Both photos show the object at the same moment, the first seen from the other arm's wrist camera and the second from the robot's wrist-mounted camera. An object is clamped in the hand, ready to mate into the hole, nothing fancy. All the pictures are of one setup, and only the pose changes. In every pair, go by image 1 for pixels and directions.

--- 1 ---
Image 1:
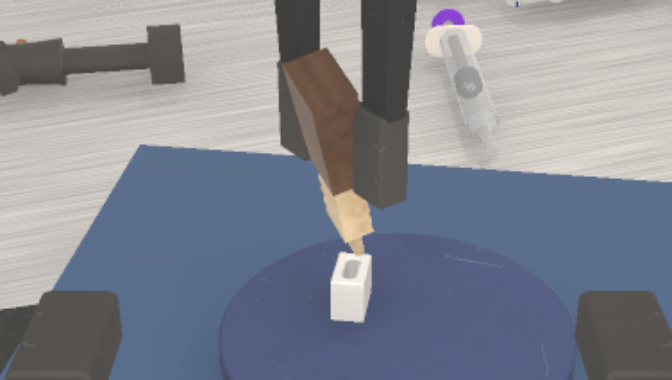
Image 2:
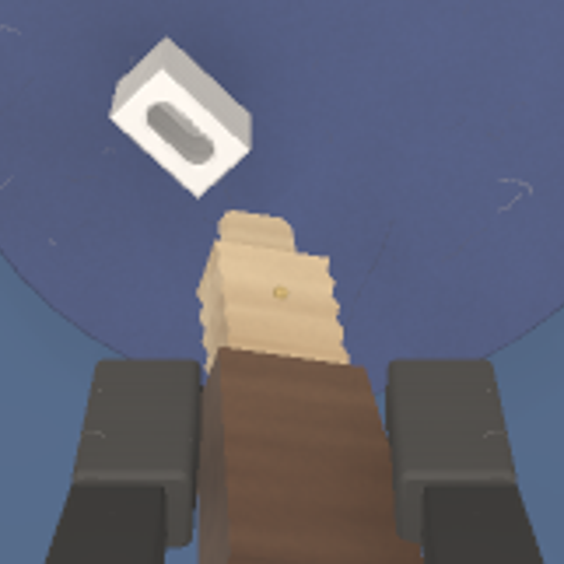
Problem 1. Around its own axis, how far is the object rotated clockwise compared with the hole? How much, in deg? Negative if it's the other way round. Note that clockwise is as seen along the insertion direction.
-30.2

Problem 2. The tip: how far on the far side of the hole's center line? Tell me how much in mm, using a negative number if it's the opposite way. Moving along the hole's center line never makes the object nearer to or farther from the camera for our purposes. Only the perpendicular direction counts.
-9

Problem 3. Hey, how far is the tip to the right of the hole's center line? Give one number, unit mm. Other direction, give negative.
1
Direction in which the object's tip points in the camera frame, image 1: [0.15, 0.61, 0.78]

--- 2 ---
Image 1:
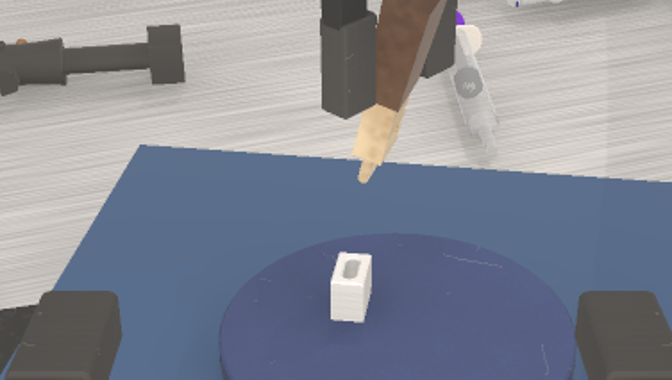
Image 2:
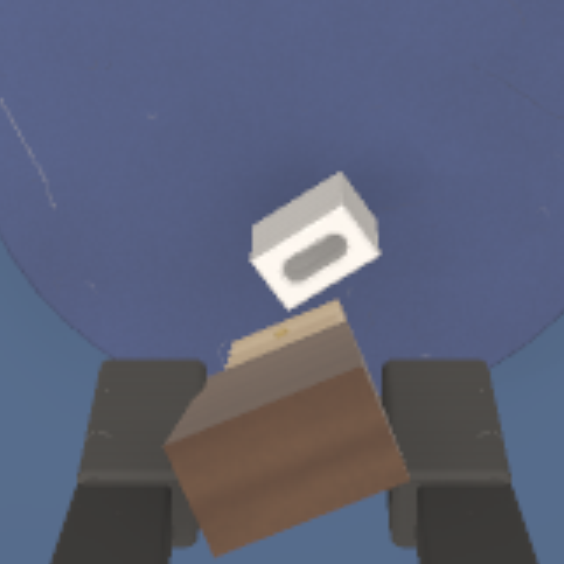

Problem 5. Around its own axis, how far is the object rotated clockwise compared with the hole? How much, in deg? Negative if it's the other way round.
11.0

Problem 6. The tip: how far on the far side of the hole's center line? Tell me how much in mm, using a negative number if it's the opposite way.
-1

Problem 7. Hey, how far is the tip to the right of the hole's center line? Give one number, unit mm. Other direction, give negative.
4
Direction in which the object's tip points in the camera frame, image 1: [-0.20, 0.65, 0.73]

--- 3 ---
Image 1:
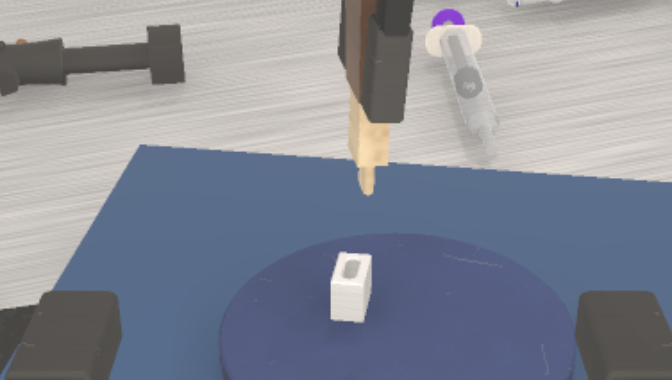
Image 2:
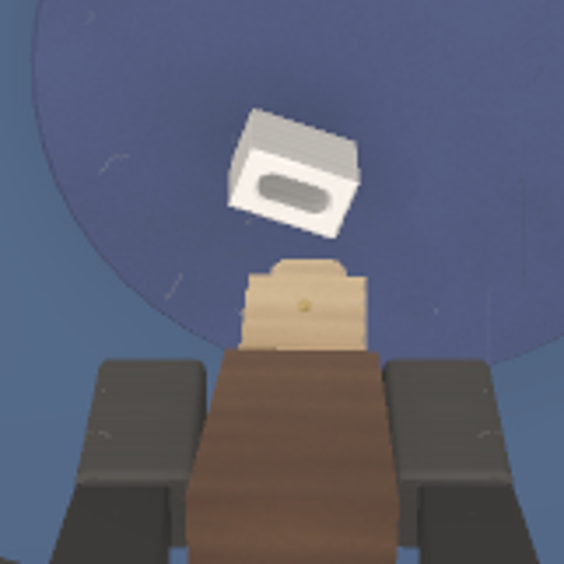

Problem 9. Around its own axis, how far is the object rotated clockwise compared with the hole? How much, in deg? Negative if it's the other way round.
-20.4

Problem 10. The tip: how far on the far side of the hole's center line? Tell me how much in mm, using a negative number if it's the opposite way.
-1

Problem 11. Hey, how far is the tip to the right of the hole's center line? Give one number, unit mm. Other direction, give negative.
4
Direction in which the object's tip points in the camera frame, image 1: [-0.04, 0.82, 0.58]

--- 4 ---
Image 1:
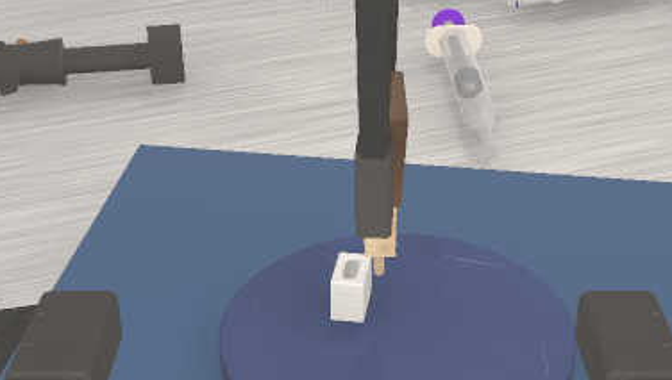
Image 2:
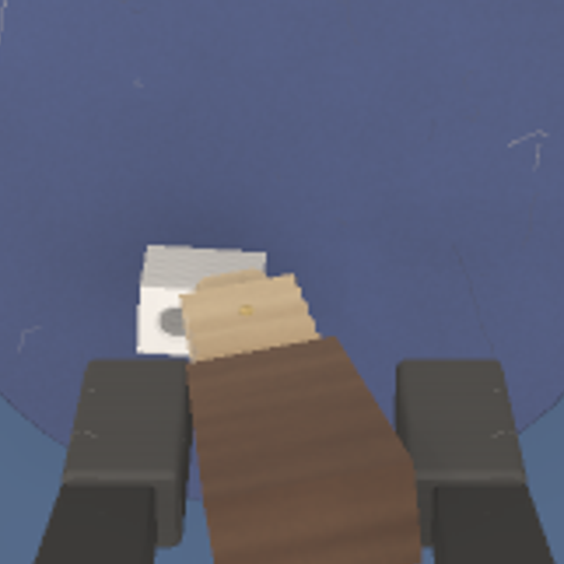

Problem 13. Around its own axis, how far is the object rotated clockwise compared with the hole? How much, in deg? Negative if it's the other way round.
-11.3

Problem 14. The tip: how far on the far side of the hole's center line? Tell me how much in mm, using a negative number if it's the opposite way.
-4

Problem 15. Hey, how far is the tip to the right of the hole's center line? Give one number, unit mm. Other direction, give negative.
7
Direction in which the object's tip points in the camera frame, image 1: [0.00, 0.67, 0.75]

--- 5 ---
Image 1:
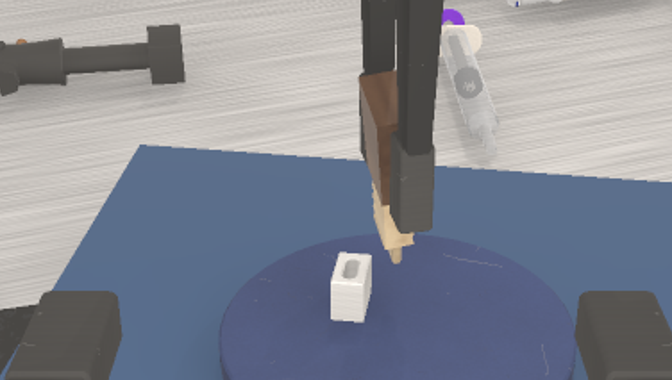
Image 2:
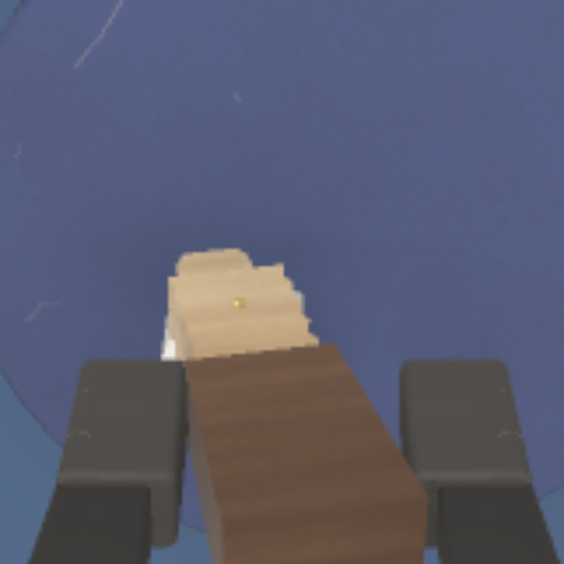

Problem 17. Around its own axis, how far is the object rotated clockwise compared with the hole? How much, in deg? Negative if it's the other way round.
-21.6

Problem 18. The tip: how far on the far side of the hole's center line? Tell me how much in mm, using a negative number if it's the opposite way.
4

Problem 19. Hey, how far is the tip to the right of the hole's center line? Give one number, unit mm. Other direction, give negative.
10
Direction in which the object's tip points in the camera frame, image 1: [0.05, 0.61, 0.79]
